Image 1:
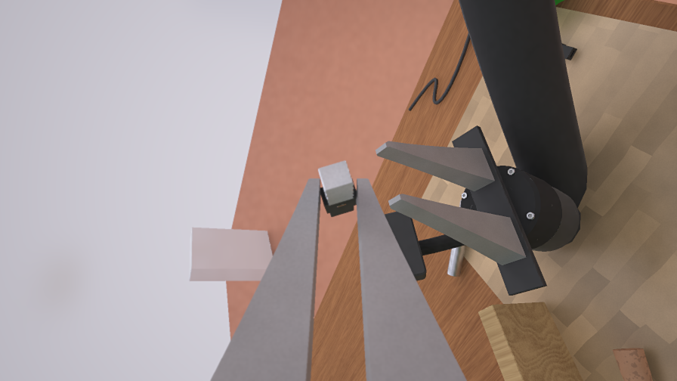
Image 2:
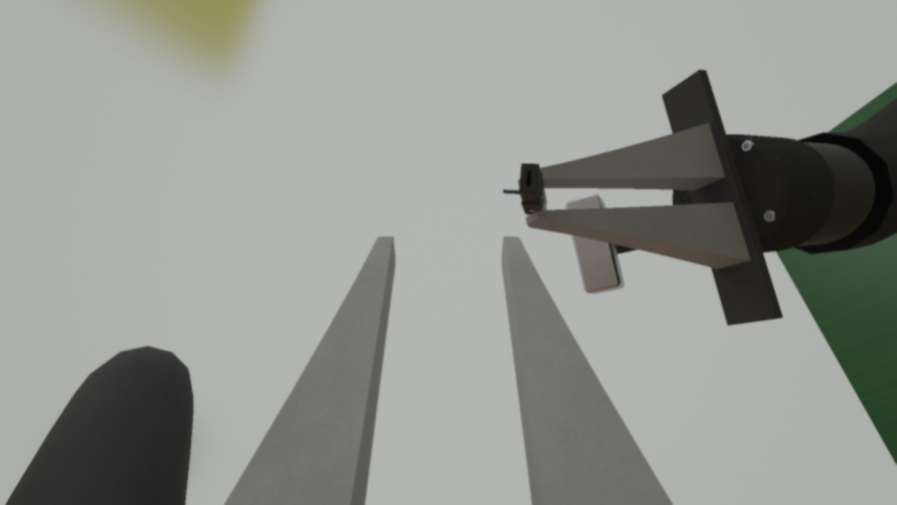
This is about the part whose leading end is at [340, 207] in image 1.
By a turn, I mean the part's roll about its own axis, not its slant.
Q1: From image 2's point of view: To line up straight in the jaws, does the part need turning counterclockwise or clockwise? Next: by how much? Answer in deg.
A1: counterclockwise, 17 degrees
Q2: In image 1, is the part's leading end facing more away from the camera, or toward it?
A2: away
